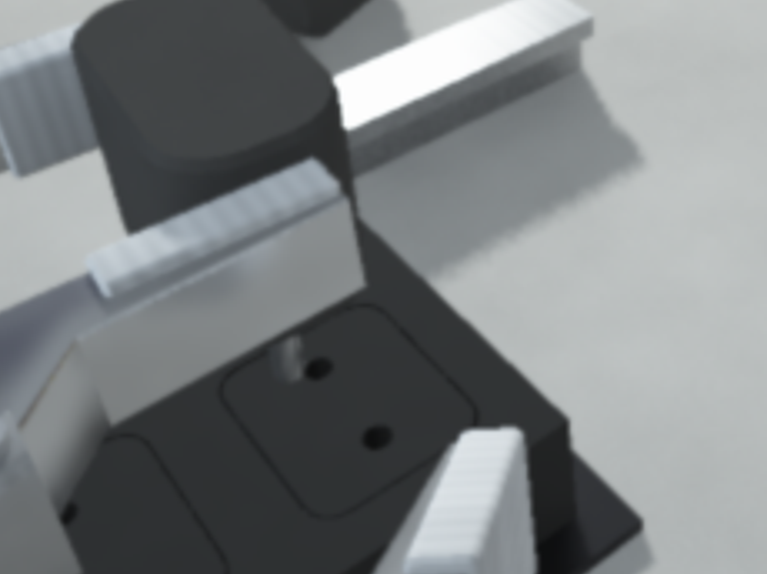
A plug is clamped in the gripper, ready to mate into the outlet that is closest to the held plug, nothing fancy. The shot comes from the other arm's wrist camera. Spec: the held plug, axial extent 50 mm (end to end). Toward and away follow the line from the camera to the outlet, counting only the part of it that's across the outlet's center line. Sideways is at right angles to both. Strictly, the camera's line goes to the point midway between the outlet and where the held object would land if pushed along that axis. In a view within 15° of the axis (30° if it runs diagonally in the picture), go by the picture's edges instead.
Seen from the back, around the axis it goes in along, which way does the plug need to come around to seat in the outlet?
Counterclockwise
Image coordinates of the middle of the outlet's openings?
[347, 402]
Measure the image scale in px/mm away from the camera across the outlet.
4.6
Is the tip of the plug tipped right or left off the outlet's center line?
left
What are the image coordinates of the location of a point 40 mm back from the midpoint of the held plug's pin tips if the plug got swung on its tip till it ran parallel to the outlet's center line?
[204, 112]
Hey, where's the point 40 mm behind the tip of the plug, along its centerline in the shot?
[214, 120]
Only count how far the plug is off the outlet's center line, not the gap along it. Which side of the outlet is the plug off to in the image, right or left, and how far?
Left, 10 mm
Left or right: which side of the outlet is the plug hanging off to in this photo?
left
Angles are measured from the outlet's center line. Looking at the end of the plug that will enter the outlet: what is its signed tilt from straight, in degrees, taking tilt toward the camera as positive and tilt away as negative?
-3°
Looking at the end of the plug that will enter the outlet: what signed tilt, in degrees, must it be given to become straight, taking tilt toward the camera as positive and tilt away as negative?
3°
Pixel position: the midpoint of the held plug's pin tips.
[261, 331]
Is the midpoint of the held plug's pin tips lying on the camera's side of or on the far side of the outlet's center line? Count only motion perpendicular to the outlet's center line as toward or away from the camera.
camera's side
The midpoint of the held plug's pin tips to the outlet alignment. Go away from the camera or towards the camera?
away
